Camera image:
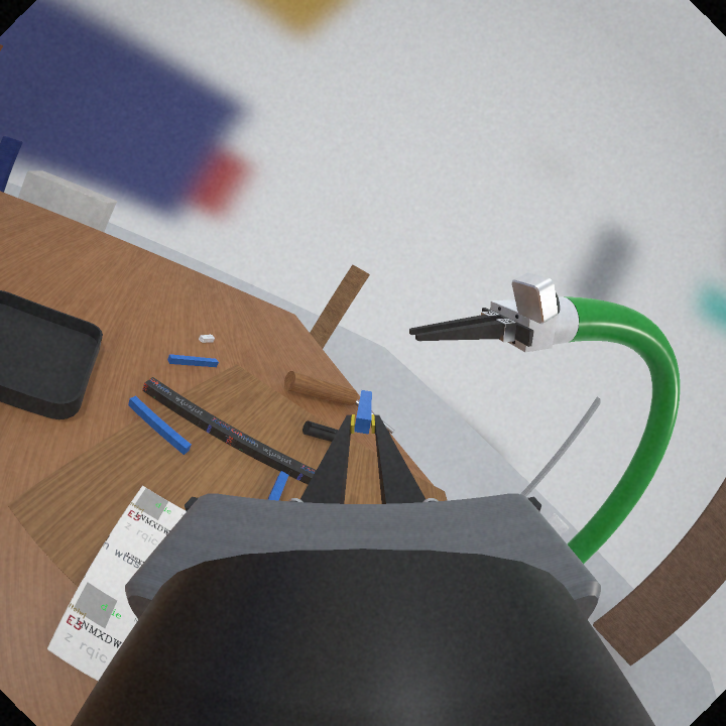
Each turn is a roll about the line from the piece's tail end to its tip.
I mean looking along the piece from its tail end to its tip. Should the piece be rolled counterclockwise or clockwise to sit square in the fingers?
Counterclockwise
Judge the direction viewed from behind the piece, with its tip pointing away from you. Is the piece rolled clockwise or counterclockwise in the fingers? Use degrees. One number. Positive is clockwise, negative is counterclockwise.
10
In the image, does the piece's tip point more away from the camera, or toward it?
Away
